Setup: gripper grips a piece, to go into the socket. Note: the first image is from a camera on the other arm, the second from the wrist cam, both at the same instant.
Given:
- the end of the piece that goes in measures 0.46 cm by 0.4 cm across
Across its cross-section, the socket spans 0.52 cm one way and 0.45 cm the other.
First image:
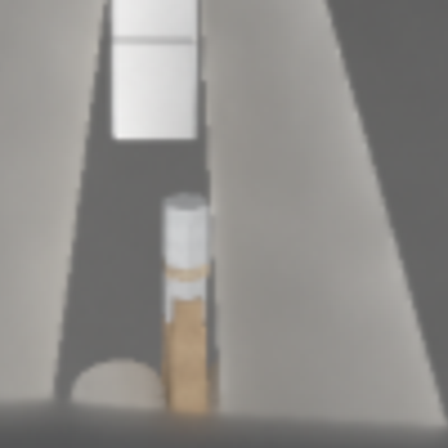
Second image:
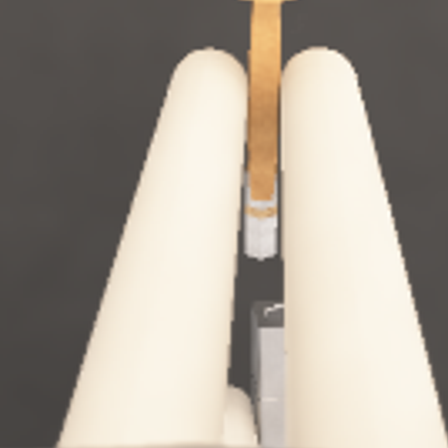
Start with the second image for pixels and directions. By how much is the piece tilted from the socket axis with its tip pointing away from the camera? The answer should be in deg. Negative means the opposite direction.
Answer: 13
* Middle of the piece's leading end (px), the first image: (186, 202)
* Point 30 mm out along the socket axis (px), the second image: (282, 101)
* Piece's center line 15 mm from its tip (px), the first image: (184, 333)
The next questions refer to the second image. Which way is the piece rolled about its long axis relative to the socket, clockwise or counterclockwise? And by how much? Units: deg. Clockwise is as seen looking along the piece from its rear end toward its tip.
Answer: Unclear from this view: somewhere between 26° clockwise and 11° counterclockwise. A closer look or another angle would help.
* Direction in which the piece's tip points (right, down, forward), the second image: [-0.02, 0.91, 0.42]
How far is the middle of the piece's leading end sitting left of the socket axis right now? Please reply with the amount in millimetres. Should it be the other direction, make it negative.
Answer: 3.0
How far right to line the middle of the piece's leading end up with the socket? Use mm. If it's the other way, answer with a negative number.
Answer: 3.0
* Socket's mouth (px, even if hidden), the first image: (154, 112)
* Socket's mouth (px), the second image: (283, 313)
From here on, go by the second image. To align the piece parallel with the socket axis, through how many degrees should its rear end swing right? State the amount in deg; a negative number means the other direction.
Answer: -2
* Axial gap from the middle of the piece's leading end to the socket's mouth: 10.1 mm
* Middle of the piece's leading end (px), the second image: (260, 249)
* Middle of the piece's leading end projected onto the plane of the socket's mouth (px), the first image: (187, 119)
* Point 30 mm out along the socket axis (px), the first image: (154, 340)
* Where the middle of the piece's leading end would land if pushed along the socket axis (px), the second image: (261, 318)
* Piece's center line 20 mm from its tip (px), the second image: (263, 118)
